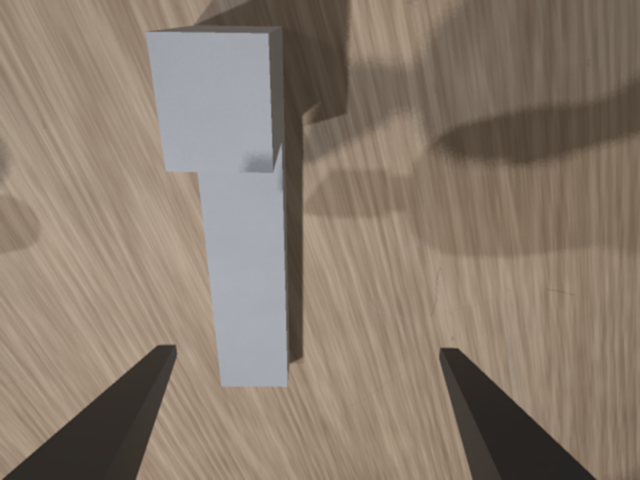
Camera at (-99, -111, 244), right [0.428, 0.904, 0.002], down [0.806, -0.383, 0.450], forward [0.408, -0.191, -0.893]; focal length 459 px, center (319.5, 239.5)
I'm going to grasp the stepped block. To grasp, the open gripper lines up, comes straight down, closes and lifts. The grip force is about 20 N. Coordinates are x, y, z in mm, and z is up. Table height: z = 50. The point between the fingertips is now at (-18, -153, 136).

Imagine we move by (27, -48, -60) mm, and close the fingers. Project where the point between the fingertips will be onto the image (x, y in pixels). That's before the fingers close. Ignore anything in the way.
(244, 340)

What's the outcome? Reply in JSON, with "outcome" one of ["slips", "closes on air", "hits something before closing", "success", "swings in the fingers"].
{"outcome": "closes on air"}

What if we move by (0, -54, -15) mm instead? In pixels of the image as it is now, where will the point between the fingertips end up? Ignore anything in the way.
(170, 375)
